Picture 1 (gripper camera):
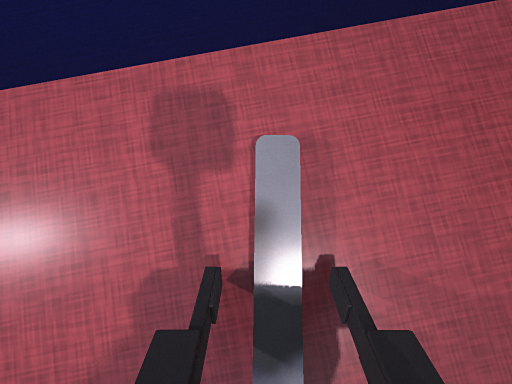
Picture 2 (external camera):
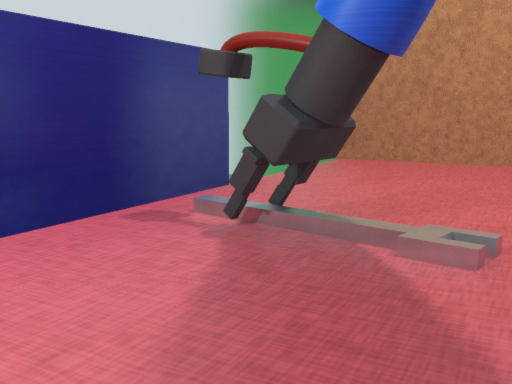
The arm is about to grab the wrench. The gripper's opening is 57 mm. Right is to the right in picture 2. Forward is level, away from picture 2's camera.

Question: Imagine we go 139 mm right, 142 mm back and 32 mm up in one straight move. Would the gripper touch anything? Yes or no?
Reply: No
